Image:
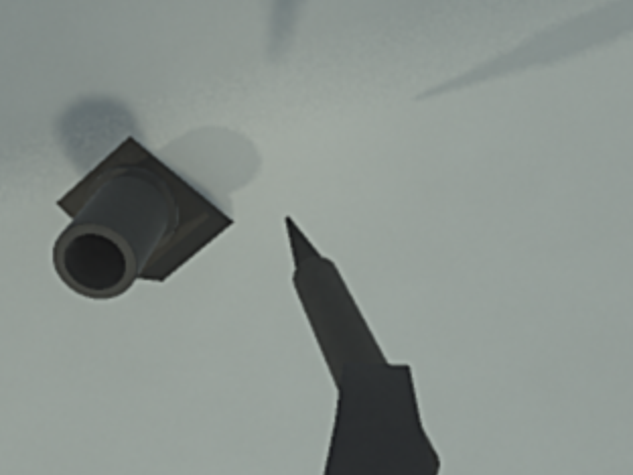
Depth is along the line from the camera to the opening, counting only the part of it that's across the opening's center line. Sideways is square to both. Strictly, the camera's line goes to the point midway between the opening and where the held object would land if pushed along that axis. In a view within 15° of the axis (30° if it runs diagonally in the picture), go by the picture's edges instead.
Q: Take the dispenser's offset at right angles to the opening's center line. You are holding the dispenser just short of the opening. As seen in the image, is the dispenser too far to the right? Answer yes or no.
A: Yes
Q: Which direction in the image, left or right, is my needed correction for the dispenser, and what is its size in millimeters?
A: Left, 29.9 mm
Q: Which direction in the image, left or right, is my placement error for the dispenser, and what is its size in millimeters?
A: Right, 29.9 mm
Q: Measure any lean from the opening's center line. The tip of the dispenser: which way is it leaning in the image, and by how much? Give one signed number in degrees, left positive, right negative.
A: 14°
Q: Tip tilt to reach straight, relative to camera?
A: 8° toward the camera.
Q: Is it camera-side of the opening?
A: Yes.
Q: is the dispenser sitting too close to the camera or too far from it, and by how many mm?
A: too close to the camera, 28.9 mm
